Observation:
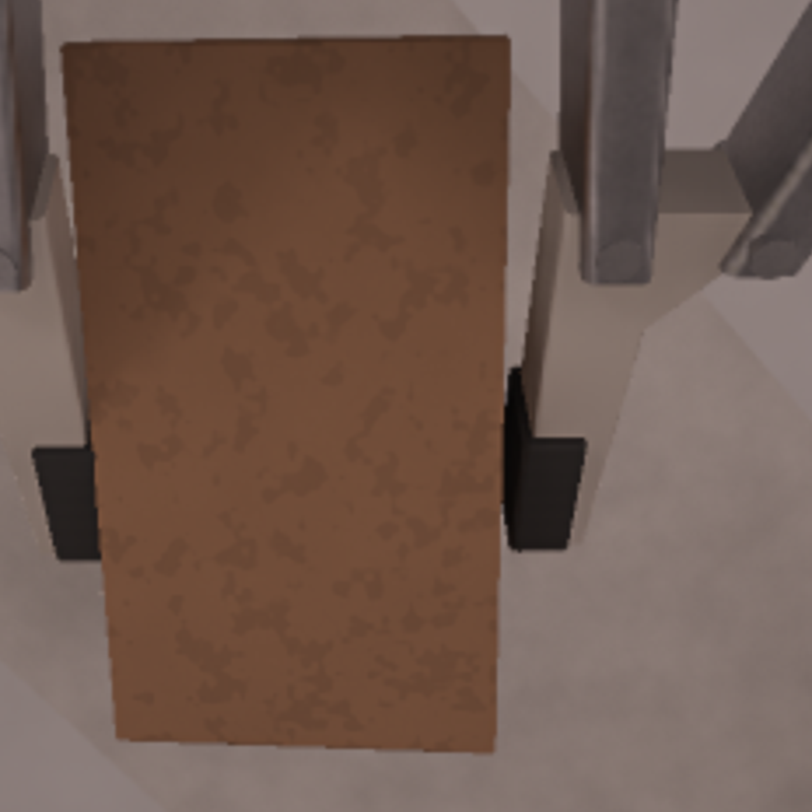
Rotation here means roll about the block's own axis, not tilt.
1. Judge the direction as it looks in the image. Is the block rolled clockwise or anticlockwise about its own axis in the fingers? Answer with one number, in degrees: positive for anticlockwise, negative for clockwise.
-8
